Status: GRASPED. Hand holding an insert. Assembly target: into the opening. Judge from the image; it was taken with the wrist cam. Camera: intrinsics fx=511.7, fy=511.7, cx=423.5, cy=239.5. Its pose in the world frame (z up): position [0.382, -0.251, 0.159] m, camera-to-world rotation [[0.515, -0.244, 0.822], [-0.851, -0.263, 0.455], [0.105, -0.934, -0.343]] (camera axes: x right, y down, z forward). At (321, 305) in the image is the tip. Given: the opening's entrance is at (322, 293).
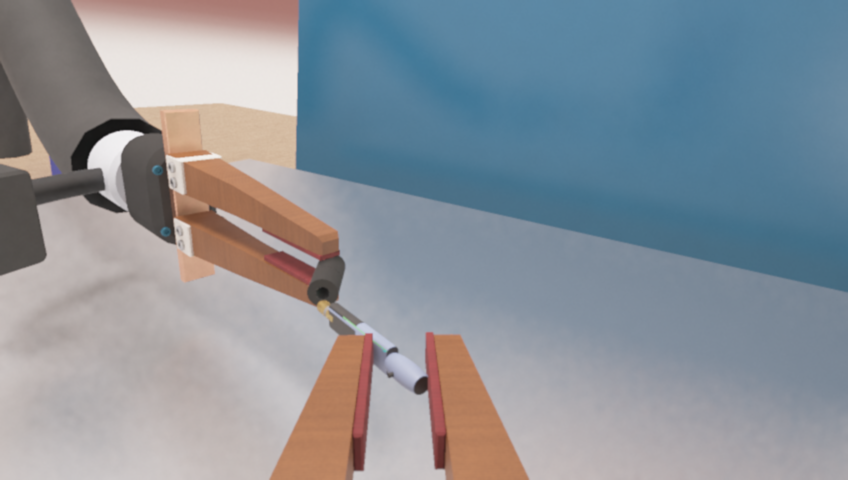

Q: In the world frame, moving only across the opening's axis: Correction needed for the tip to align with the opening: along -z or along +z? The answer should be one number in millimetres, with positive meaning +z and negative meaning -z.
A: 1.7
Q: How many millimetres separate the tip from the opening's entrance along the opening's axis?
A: 5.8 mm
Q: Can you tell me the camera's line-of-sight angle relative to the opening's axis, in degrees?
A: 28
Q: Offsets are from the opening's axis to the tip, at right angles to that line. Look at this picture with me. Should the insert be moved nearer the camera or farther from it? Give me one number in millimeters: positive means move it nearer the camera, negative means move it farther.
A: +1.5 mm
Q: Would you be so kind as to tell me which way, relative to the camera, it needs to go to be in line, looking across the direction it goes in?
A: Toward the camera
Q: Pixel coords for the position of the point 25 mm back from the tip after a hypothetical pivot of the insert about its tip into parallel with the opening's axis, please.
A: (308, 344)
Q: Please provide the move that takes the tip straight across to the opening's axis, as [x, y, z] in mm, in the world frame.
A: [-0.3, 0.4, 1.7]
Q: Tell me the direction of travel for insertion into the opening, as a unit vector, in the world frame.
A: [0.84, 0.55, 0.01]
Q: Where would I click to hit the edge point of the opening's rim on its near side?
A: (324, 287)
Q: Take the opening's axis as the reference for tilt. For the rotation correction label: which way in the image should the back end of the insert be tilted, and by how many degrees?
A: Left, 31°
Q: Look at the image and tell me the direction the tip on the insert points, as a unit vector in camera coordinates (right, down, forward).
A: [-0.59, -0.25, 0.77]
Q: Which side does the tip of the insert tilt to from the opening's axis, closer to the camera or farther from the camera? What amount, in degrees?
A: 15 degrees farther
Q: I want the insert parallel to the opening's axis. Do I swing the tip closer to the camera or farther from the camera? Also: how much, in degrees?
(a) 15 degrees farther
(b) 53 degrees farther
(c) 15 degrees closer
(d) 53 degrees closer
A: c
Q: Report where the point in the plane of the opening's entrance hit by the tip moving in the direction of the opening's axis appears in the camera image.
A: (323, 297)
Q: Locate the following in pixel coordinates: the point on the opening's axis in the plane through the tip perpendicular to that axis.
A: (320, 300)
